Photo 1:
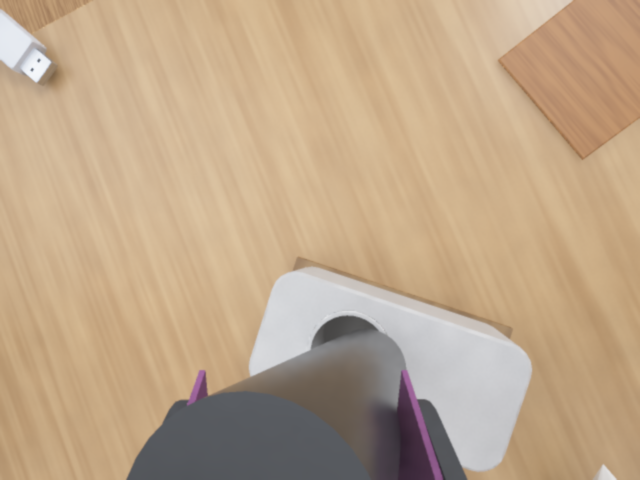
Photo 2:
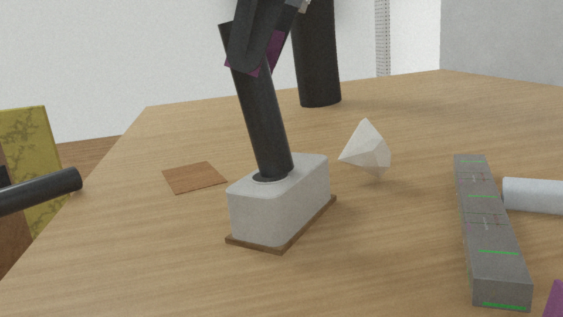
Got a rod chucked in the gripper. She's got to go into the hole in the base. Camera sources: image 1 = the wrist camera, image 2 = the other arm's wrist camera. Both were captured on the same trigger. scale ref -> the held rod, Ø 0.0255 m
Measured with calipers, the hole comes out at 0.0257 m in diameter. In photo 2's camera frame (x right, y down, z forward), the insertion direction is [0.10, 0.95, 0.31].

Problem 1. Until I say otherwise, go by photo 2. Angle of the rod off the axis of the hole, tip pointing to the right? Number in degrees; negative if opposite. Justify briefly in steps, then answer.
Tip at (277, 169)
50 mm back along its center line: (259, 103)
If it were straight, that would be at (269, 101)
The difference has a component of 10.6 px to the left
At about 1.47 px/mm, that's 10.6 / 1.47 = 7.2 mm
Its rear end leans asin(7.2 / 50) = 8° that way, so its tip points to the right
Answer: 8

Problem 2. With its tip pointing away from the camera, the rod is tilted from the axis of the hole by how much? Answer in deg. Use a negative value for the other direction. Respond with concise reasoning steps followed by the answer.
If it were straight, the rod would be seen about 70° from end-on
It's seen about 69° from end-on
Its rear end leans 70 - 69 = 1° nearer to the camera, so its tip points further from the camera
Answer: 1

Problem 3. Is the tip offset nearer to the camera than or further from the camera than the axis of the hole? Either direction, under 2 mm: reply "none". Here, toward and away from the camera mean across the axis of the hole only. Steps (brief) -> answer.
Photo 2: tip at (277, 169), hole at (270, 175)
Photo 1: tip at (366, 368), hole at (348, 354)
Let g be the gap along the axis, d the offset away from photo 2's camera, and s the offset to the right in photo 2
s ≈ 5.5 mm
In photo 2 it looks 3.4 mm out along the axis: 0.94 g + 0.35 d = 3.4
In photo 1 it looks 6.9 mm across the axis (right is positive): 0.83 d + 0.55 s = 6.9
Solving: g = 1.9 mm, d = 4.7 mm
Answer: Further
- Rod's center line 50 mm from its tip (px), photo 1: (342, 402)
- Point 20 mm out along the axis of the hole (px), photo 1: (342, 371)
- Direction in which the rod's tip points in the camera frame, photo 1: [0.21, 0.14, 0.97]
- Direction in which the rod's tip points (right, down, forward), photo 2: [0.24, 0.91, 0.33]
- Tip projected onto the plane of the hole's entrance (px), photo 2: (277, 172)
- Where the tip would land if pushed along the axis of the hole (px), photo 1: (366, 366)

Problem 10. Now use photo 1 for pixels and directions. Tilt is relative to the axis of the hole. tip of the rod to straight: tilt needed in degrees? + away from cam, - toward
-7°

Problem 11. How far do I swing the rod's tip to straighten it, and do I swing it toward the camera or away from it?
7°, toward the camera

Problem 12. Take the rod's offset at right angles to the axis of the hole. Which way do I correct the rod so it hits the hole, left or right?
left

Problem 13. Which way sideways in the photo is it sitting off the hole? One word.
right
